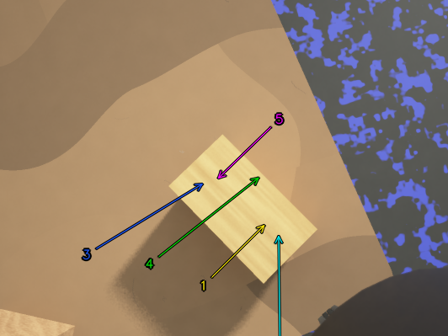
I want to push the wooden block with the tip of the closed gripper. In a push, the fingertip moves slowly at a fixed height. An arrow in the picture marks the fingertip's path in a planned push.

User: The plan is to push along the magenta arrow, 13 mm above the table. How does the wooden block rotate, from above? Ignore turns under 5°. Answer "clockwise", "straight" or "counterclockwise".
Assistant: counterclockwise
